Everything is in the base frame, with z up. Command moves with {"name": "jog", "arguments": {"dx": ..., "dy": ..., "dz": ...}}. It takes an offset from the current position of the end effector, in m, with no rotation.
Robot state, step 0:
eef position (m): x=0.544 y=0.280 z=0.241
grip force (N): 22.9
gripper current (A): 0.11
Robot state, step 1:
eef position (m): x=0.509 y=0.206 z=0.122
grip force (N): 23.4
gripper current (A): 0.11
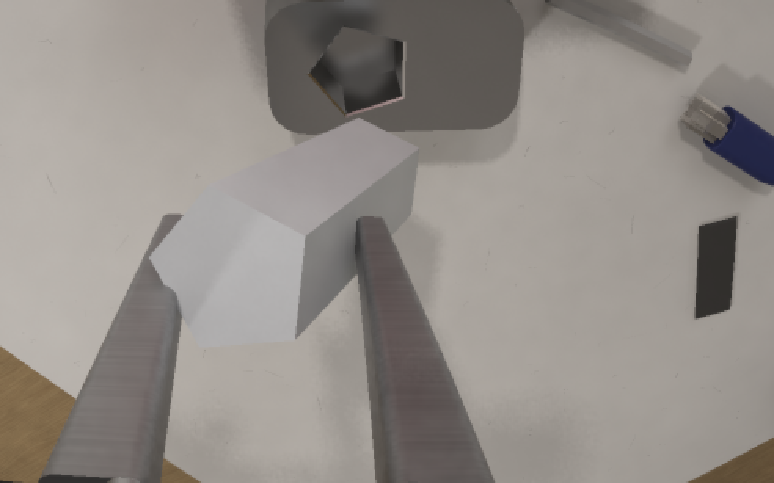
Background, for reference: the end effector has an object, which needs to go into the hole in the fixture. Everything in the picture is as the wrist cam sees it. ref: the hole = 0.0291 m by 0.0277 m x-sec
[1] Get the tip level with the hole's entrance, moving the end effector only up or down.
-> {"name": "jog", "arguments": {"dx": 0.000, "dy": 0.000, "dz": -0.045}}

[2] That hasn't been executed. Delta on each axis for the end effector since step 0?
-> x=-0.035 y=-0.074 z=-0.119

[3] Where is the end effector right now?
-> x=0.509 y=0.206 z=0.122
